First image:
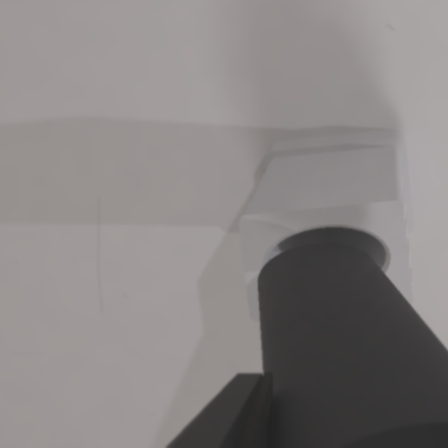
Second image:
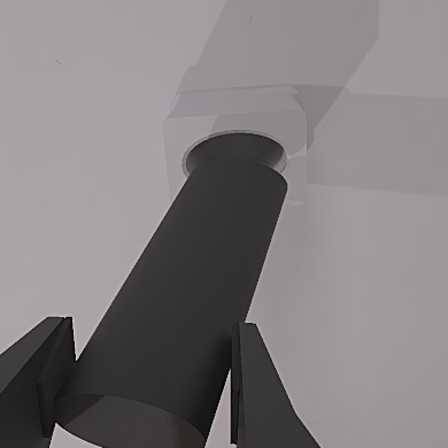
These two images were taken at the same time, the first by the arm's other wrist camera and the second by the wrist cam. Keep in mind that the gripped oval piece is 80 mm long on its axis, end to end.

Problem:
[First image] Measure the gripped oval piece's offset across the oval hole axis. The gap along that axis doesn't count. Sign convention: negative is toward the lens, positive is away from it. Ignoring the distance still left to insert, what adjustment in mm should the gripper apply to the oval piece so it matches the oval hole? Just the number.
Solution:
2.5
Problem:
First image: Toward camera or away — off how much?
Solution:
2.5 mm toward the camera.
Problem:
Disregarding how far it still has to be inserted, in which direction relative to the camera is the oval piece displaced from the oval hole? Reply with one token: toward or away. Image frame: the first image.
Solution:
toward
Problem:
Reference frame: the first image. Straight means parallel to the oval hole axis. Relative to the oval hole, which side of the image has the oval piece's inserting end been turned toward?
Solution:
Left
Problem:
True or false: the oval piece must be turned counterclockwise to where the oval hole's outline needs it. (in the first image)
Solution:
True
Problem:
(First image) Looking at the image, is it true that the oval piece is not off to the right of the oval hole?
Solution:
Yes
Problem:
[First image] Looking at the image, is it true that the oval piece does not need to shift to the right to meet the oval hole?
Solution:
No
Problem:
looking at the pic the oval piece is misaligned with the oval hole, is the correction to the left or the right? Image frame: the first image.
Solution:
to the right
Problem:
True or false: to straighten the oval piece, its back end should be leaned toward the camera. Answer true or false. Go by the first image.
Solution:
false
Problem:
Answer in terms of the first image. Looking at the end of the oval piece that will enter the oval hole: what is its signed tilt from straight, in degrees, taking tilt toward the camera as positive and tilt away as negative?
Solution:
-17°
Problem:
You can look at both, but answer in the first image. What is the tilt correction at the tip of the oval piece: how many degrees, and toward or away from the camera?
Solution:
17° toward the camera
